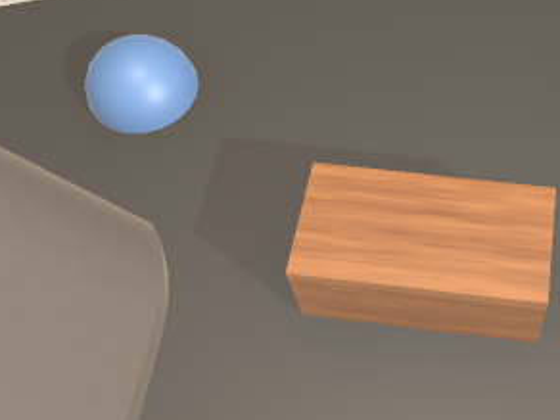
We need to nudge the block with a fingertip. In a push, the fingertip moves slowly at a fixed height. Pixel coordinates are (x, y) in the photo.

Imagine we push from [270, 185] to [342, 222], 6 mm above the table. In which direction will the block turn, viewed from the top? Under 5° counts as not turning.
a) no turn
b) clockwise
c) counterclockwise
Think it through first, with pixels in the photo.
In the photo, it goes mostly right.
The center of mass is at [425, 253]. Projected to the push's height, it's at [426, 267].
The push's line passes through the center of mass.
Pushing right, through the center of mass, slides it with almost no turn.
Answer: a
